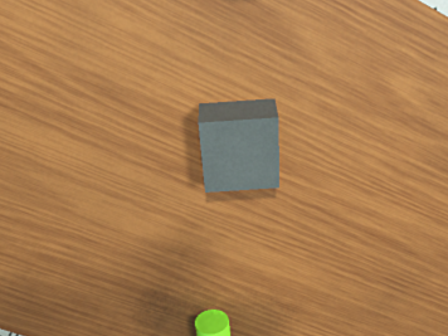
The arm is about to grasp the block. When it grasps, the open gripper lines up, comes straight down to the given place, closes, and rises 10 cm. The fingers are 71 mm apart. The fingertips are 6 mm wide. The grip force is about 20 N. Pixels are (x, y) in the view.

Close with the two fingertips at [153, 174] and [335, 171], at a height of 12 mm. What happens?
It's held firmly, and lifts cleanly.
